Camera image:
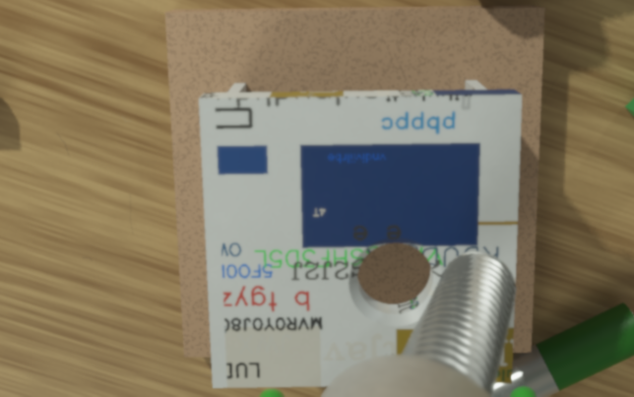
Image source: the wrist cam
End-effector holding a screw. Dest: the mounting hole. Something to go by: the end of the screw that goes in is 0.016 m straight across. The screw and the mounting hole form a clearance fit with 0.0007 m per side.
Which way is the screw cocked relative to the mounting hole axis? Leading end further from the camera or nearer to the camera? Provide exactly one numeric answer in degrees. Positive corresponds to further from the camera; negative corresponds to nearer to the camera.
6

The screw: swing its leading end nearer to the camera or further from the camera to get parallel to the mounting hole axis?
Nearer

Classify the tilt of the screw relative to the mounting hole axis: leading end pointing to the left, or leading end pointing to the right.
Right

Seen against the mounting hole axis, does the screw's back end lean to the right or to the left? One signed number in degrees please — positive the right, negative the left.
-18

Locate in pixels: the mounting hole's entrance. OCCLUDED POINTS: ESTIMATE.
[396, 282]

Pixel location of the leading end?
[479, 285]

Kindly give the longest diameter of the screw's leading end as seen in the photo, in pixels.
71

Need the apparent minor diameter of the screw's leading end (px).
62

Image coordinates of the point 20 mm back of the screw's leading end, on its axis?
[462, 329]

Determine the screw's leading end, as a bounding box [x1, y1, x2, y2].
[445, 252, 513, 317]

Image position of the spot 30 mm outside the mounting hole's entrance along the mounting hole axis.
[409, 353]

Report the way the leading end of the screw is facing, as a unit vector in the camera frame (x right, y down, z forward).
[0.33, -0.17, 0.93]

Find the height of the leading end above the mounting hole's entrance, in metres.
0.0096

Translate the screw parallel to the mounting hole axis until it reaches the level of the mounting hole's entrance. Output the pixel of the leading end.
[470, 266]
